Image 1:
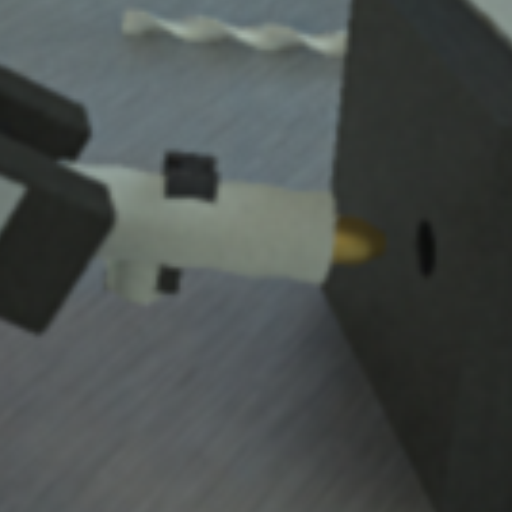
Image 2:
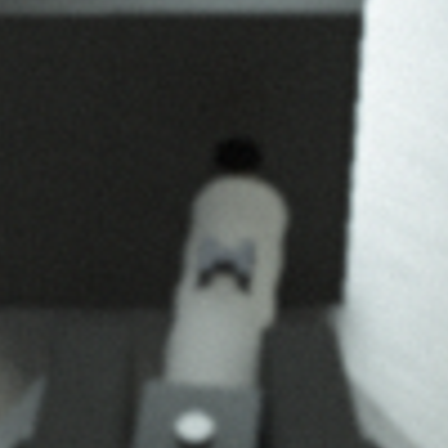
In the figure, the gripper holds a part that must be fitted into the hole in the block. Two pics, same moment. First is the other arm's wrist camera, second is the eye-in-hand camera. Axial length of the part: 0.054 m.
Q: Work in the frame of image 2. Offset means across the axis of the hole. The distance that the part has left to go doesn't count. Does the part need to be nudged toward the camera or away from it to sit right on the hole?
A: Away from it
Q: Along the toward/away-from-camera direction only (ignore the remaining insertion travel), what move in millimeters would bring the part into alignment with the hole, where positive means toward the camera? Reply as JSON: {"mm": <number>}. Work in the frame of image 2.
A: {"mm": -1}
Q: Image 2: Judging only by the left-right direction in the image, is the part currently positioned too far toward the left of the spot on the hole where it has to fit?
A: No
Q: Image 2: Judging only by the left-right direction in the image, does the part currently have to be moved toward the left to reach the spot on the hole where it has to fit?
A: Yes
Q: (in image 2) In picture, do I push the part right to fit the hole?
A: No
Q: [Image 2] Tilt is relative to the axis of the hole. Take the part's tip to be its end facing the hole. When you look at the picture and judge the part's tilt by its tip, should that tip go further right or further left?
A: The tip should go further left.
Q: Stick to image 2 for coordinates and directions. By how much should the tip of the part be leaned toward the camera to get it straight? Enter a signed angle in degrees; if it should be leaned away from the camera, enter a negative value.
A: 6°
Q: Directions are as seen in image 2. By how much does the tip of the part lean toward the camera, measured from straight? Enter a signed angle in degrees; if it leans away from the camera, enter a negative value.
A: -6°
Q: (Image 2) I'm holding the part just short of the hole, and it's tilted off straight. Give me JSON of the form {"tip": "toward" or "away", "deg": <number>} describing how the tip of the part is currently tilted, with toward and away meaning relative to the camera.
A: {"tip": "away", "deg": 6}
